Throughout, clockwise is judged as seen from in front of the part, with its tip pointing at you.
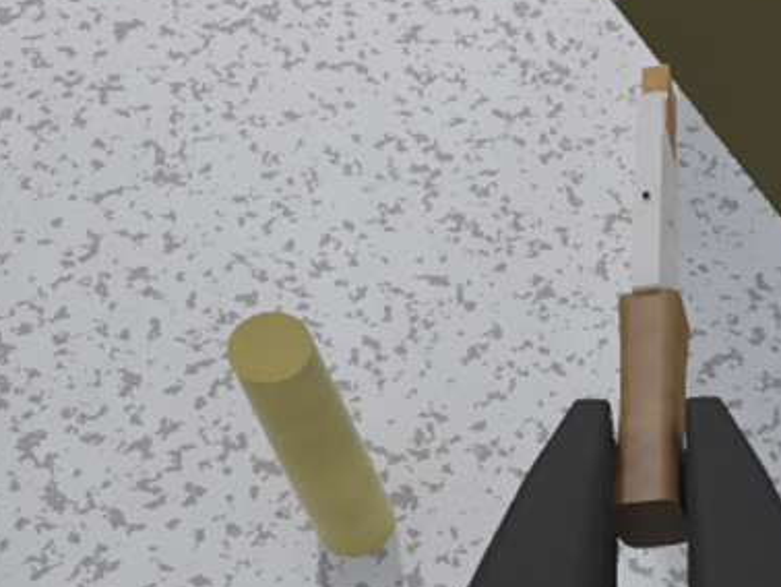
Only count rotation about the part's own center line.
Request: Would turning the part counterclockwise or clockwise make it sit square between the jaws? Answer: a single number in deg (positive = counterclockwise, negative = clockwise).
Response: 10
